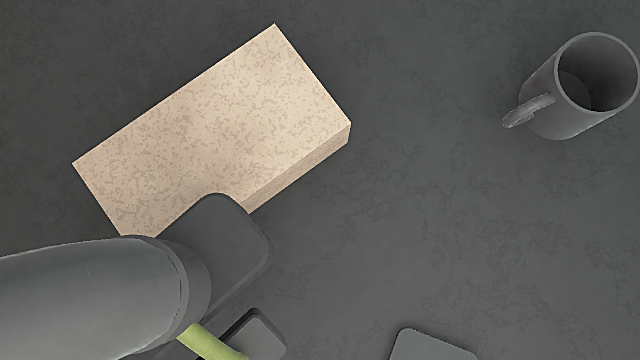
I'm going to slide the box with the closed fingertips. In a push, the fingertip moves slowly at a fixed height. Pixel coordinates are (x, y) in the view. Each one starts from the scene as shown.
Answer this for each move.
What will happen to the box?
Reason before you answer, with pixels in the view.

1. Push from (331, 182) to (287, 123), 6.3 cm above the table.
Center of mass: (219, 152)
Looking along the push, its line passes 6.1 cm right of the center of mass.
Pushing on the right turns it counterclockwise.
Answer: It slides, and turns counterclockwise by about 15° (seen from above).

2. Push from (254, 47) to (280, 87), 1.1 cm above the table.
Center of mass: (219, 152)
Looking along the push, its line passes 8.0 cm left of the center of mass.
Pushing on the left turns it clockwise.
Answer: It slides, and turns clockwise by about 15° (seen from above).

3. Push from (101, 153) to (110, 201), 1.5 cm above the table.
Center of mass: (219, 152)
Looking along the push, its line passes 11.0 cm right of the center of mass.
Pushing on the right turns it counterclockwise.
Answer: It slides, and turns counterclockwise by about 15° (seen from above).

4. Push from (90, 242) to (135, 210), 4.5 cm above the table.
Center of mass: (219, 152)
Looking along the push, its line passes 0.2 cm right of the center of mass.
That leaves almost no lever to turn it.
Answer: It slides along with almost no turn.

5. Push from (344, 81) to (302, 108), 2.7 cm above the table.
Center of mass: (219, 152)
Looking along the push, its line passes 0.4 cm left of the center of mass.
That leaves almost no lever to turn it.
Answer: It slides along with almost no turn.
